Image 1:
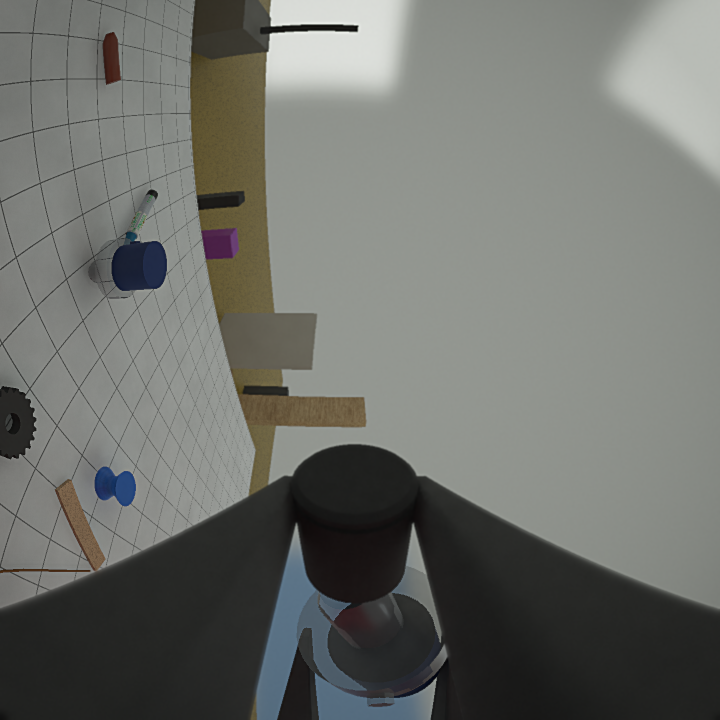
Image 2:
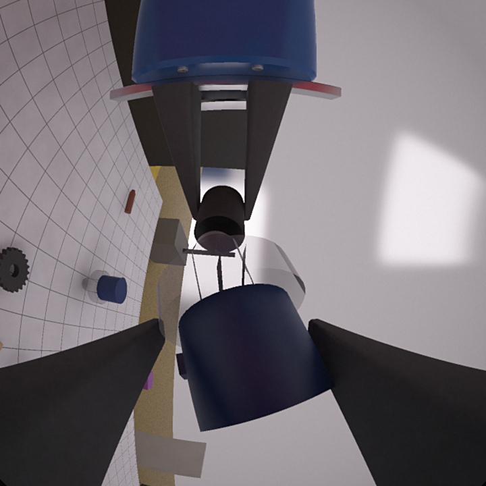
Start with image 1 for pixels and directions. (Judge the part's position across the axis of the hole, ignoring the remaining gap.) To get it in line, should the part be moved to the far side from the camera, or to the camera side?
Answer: To the far side from the camera, 1.7 mm.

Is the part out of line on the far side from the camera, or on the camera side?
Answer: On the camera side, 1.7 mm.

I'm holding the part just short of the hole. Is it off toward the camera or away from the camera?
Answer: It's off toward the camera.

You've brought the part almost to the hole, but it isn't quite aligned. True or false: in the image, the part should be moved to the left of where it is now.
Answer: False

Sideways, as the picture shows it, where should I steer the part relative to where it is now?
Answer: Further right

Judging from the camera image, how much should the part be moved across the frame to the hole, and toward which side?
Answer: 2.4 mm toward the right

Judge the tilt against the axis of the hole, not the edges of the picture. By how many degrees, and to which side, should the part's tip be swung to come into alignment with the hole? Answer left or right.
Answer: 16 degrees, right
